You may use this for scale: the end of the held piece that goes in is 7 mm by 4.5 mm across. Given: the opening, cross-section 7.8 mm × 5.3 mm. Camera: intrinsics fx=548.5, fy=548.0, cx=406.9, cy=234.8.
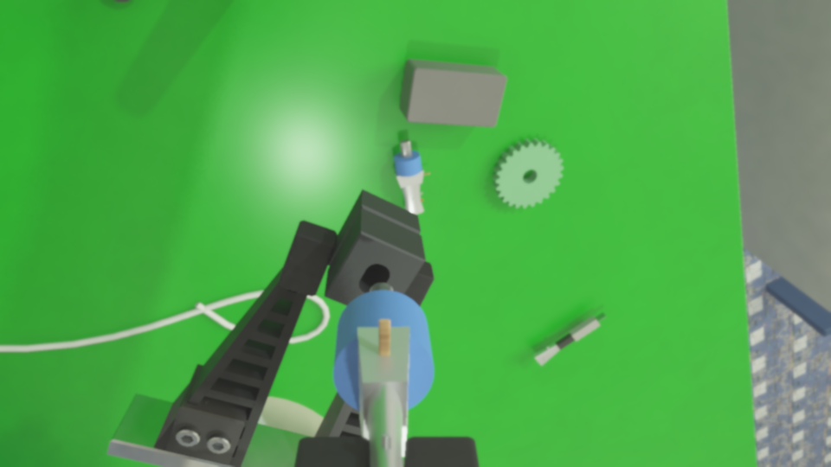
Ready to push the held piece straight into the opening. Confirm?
Not yet. Turn the held piece 27° clockwise, as seen from its tail end. Shift the held piece 1.3 mm left and 2.3 mm away from the camera. Then push it straight in.
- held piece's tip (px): (381, 297)
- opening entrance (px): (374, 279)
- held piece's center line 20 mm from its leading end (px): (383, 368)
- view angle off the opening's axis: 32°
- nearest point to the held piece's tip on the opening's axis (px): (374, 307)
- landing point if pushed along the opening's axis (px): (380, 270)
